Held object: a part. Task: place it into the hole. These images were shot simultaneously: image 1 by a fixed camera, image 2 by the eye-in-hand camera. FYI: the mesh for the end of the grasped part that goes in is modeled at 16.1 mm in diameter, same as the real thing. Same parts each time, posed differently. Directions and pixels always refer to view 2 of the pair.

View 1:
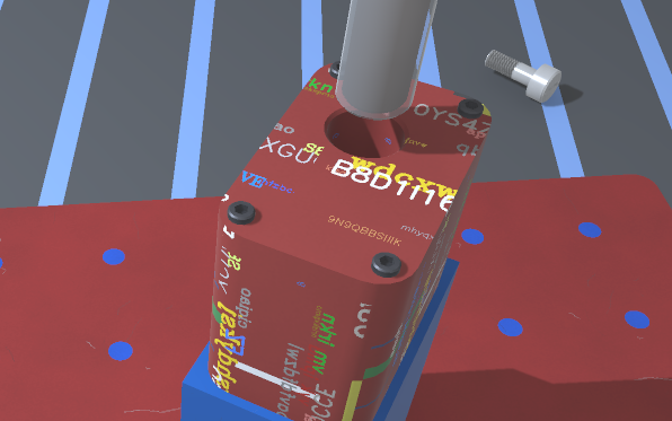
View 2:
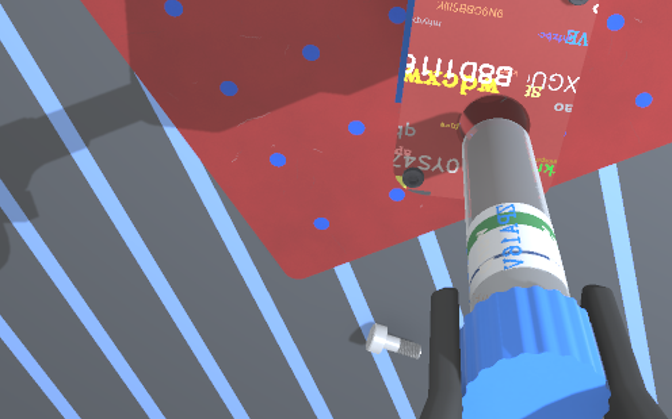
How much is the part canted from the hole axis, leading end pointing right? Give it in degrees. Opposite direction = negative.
0

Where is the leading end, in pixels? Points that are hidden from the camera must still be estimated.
(496, 145)

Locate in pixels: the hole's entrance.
(493, 126)

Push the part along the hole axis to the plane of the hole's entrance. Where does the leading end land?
(493, 126)

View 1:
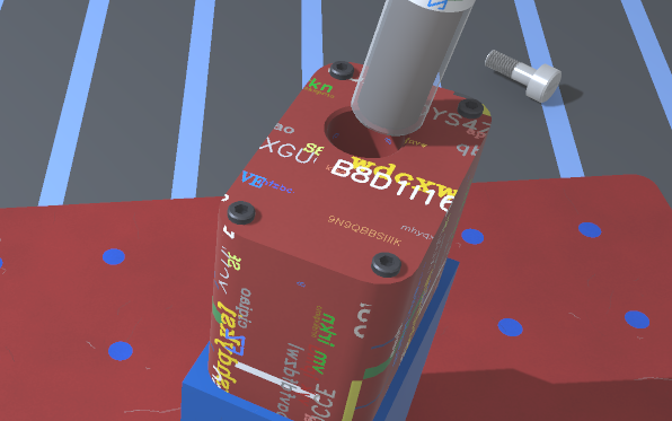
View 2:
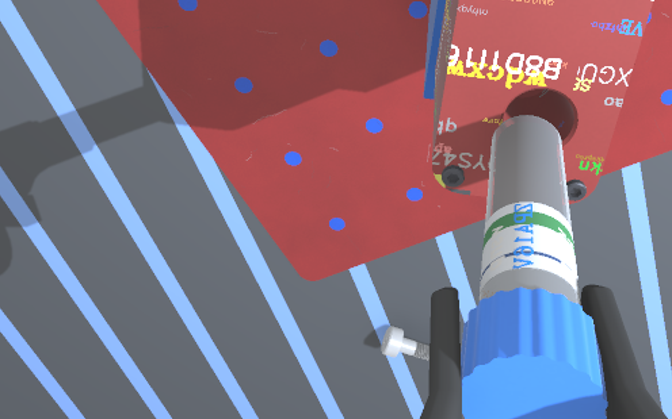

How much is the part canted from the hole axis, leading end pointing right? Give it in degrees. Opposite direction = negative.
7

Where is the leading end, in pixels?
(526, 142)

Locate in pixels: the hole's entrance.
(539, 122)

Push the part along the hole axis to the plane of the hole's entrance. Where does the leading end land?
(525, 136)
